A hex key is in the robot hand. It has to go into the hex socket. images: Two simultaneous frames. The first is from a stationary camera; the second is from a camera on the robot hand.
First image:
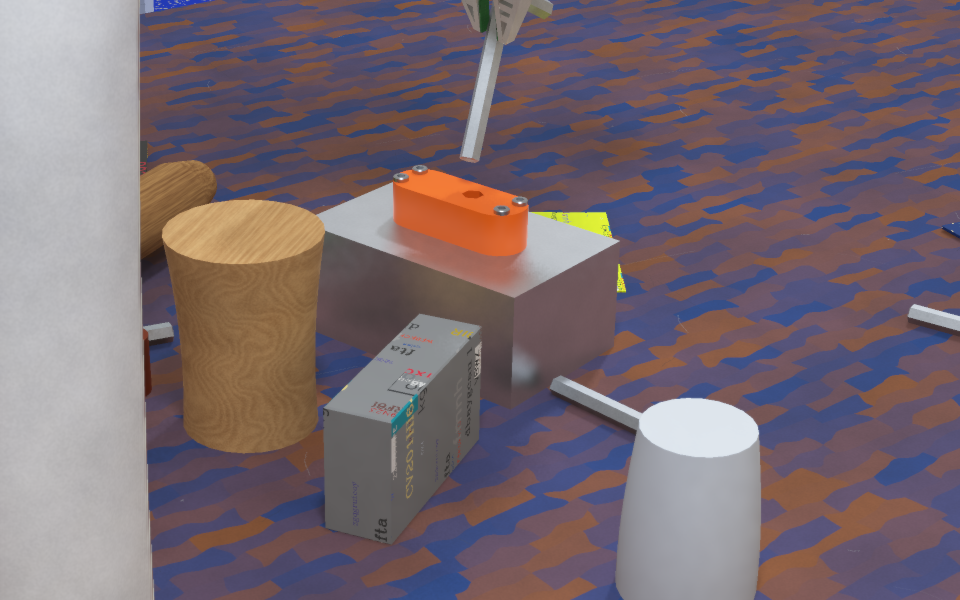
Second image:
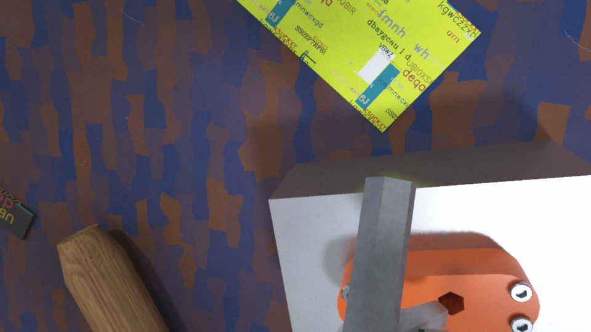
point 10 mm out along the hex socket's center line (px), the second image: [455, 324]
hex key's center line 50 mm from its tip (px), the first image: [495, 37]
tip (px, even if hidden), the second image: [435, 314]
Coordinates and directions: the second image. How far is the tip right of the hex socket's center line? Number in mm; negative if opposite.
-5.1
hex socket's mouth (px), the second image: [451, 303]
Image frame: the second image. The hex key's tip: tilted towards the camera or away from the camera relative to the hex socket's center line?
away
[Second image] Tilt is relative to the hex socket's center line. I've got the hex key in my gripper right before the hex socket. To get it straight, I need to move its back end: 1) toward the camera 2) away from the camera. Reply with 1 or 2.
2
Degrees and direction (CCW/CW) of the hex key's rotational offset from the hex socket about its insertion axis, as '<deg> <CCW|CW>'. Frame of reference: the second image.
10 CW
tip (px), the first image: [469, 160]
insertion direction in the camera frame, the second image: [0.21, -0.29, 0.93]
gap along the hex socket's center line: 11.4 mm
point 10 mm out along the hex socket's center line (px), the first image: [473, 170]
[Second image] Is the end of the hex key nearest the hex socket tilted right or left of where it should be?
right
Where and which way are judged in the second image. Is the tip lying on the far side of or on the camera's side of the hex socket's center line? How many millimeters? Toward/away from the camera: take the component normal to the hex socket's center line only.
camera's side, 4.7 mm
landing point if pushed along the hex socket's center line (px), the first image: [468, 187]
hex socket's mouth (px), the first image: [472, 194]
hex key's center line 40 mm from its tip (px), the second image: [407, 326]
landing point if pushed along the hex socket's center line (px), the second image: [431, 292]
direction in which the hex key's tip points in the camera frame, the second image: [0.42, 0.24, 0.87]
